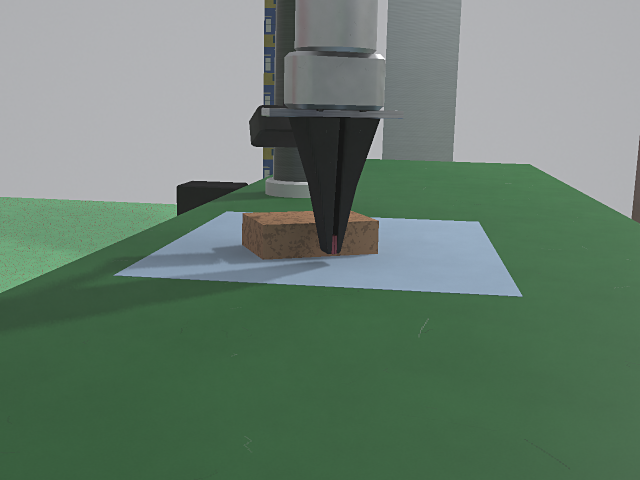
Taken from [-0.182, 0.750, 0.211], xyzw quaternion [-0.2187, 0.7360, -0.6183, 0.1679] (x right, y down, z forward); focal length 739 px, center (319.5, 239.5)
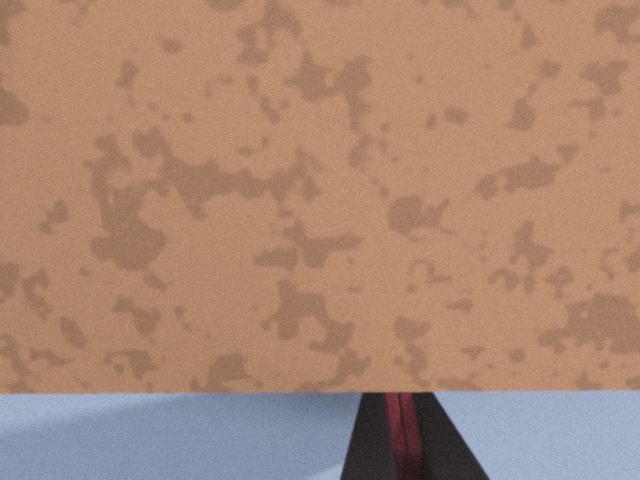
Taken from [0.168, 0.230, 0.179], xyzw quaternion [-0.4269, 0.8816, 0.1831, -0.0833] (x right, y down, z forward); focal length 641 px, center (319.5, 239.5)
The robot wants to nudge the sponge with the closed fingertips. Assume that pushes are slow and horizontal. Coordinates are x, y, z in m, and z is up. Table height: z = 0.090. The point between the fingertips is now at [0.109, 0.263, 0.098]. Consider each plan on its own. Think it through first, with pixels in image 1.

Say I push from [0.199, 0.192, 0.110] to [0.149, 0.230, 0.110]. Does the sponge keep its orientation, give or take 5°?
Center of mass: [308, 233]
Path: [287, 215] to [310, 226]
The line of the push goes through the center of mass.
That leaves almost no lever to turn it.
Answer: Yes.

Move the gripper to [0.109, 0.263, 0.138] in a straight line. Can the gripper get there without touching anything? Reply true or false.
Path of the gripper's tip: [330, 252] to [331, 201]
Height above the table: 0.008 m to 0.048 m
Nothing is in the way.
Answer: true

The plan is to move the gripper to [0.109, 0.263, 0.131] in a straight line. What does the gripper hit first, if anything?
Path of the gripper's tip: [330, 252] to [331, 210]
Height above the table: 0.008 m to 0.041 m
Nothing is in the way.
Answer: Nothing

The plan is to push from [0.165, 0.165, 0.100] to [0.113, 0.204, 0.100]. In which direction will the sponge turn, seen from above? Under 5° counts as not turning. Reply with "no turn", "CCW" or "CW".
Center of mass: [308, 233]
Path: [334, 226] to [362, 238]
Looking along the push, its line passes 0.043 m left of the center of mass.
Pushing on the left turns it clockwise.
Answer: CW

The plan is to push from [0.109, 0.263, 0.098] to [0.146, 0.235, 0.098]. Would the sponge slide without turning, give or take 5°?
Center of mass: [308, 233]
Path: [330, 252] to [310, 241]
Looking along the push, its line passes 0.002 m left of the center of mass.
That leaves almost no lever to turn it.
Answer: Yes

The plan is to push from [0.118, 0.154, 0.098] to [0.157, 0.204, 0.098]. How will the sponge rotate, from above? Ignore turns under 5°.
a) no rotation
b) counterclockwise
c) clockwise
Center of mass: [308, 233]
Path: [383, 232] to [318, 235]
Looking along the push, its line passes 0.020 m right of the center of mass.
Pushing on the right turns it counterclockwise.
Answer: b

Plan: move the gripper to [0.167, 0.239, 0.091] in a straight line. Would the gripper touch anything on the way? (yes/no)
Path of the gripper's tip: [330, 252] to [286, 248]
Height above the table: 0.008 m to 0.001 m
After 0.012 m, a finger hits the sponge at [313, 223].
Answer: yes

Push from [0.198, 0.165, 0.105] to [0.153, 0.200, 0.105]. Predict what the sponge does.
Center of mass: [308, 233]
Path: [303, 218] to [324, 227]
Looking along the push, its line passes 0.022 m left of the center of mass.
Pushing on the left turns it clockwise.
Answer: It slides, and turns clockwise by about 15° (seen from above).
